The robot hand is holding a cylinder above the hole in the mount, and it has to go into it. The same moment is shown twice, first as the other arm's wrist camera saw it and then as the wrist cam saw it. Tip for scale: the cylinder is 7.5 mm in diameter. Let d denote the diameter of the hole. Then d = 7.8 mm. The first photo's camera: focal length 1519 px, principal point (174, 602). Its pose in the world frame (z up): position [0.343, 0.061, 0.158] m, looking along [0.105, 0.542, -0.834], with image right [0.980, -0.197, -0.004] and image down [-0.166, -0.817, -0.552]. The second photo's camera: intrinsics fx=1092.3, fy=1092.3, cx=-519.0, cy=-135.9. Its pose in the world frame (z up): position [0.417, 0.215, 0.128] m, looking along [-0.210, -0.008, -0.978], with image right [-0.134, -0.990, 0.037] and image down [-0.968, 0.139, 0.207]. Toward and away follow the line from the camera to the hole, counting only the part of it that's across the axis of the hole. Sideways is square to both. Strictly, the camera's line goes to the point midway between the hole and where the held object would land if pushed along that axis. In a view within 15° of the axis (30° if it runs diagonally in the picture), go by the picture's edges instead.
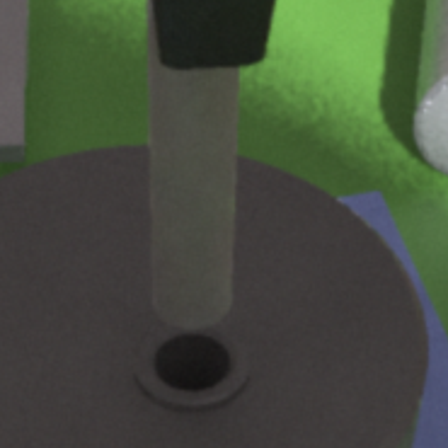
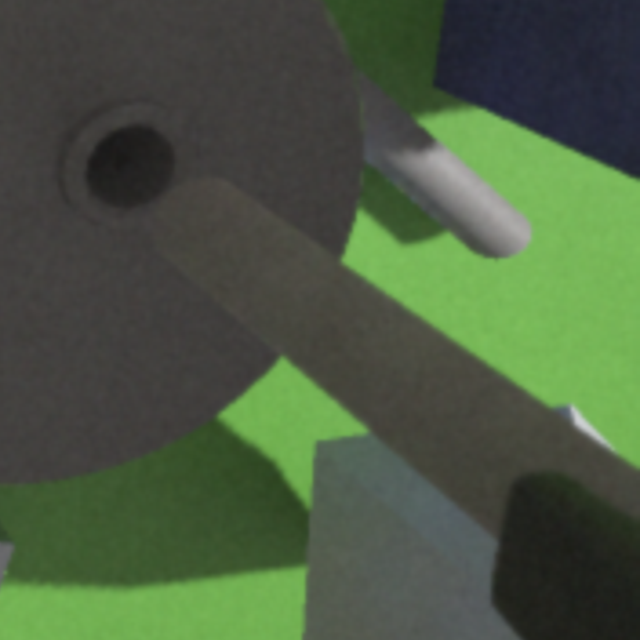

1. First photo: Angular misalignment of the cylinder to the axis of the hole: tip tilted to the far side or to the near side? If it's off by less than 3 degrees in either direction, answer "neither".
neither

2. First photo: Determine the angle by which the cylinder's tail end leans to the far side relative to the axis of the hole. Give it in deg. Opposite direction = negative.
0.1

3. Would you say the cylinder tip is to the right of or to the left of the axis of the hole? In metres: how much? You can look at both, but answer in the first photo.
0.0001 m left
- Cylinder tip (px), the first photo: (191, 300)
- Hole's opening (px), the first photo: (192, 357)
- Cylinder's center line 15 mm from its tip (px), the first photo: (192, 177)
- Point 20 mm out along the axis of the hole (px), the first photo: (193, 204)
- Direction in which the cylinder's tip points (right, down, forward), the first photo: [0.00, 0.55, 0.83]
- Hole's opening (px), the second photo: (135, 170)
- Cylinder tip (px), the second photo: (199, 221)
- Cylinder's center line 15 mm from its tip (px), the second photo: (356, 343)
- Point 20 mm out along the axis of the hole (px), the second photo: (320, 314)
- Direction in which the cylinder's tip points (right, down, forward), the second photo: [-0.04, -0.21, 0.98]
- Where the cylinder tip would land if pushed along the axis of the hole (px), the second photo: (135, 171)
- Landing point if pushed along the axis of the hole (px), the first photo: (191, 357)
